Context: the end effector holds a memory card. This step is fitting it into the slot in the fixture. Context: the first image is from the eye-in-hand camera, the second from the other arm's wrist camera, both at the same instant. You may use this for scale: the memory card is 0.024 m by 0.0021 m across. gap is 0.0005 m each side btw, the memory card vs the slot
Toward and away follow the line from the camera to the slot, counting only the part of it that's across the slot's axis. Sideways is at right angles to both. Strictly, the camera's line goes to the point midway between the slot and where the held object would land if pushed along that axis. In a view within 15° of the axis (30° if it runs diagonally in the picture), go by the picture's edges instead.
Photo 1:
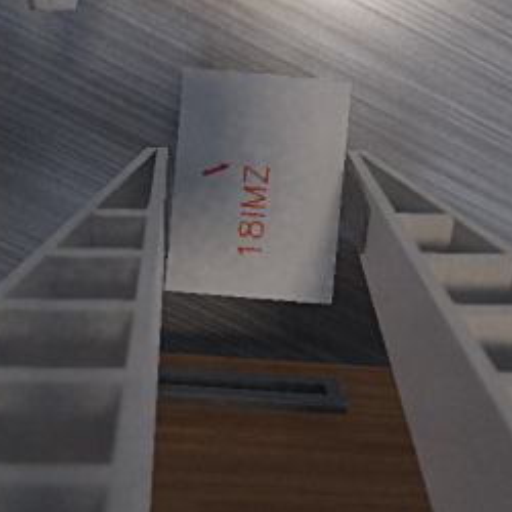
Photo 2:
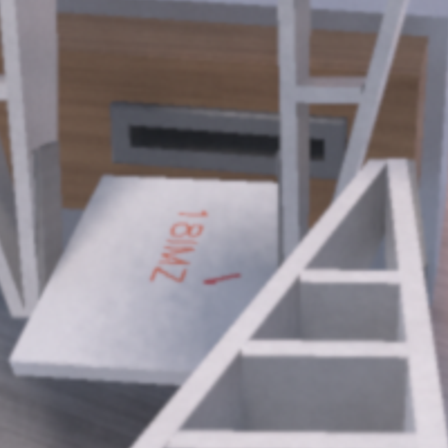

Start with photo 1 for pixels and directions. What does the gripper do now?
Tilt the memory card's tail end 14 deg closer to the camera, pivoting on its leading end. Turn it 3 deg clockwise, as seen from its tail end. Then guide it straight in.
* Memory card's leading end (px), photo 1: (247, 296)
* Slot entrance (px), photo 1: (242, 384)
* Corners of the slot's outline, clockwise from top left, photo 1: (159, 373), (325, 384), (327, 395), (157, 383)
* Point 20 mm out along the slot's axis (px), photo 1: (252, 256)
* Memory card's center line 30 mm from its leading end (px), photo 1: (266, 88)
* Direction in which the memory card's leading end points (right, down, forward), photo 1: [-0.09, 1.00, 0.02]
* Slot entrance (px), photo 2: (226, 143)
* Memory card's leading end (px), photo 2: (204, 186)
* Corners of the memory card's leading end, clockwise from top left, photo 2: (103, 175), (305, 183), (306, 198), (106, 189)
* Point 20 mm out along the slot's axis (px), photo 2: (190, 204)
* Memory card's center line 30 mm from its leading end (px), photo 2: (133, 361)
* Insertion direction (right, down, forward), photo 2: [0.11, -0.40, 0.91]
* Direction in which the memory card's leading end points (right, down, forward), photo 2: [0.14, -0.60, 0.79]
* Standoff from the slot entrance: 13.8 mm
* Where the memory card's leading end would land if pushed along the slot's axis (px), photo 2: (227, 145)
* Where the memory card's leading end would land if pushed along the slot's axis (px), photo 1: (241, 382)
